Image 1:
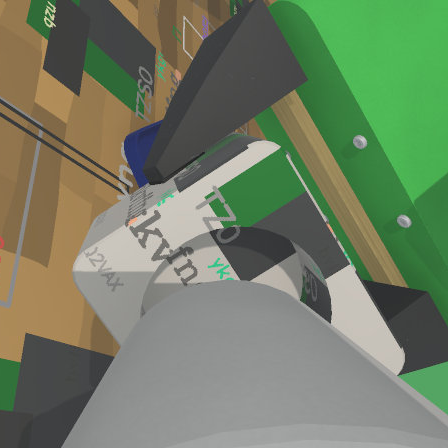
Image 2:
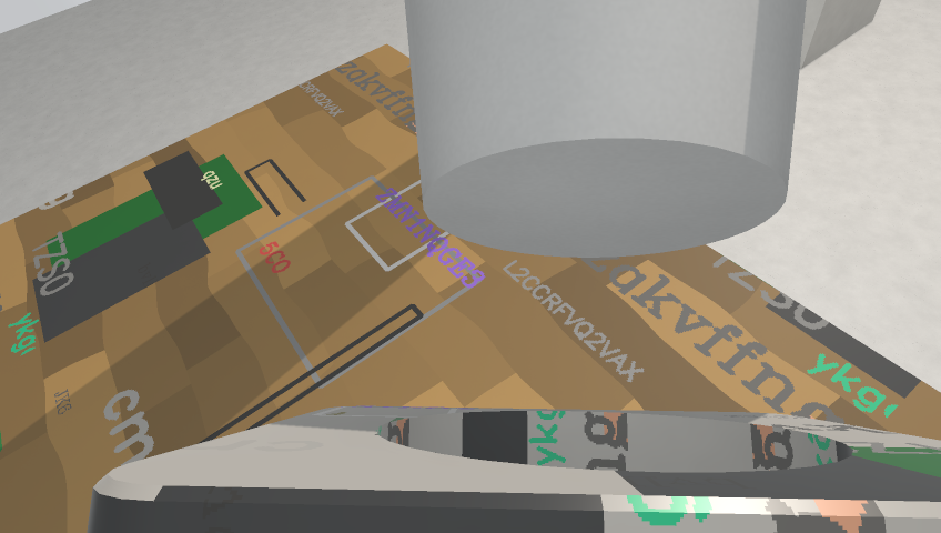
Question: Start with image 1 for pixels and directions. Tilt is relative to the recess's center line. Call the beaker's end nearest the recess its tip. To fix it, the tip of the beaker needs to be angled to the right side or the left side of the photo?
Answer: It needs to be angled to the left side.

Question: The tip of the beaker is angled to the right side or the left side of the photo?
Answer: It is angled to the right side.

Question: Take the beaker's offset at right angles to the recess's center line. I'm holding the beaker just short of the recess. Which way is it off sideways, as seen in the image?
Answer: Left.

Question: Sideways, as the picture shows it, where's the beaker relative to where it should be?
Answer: Too far left

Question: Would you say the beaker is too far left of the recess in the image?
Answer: Yes
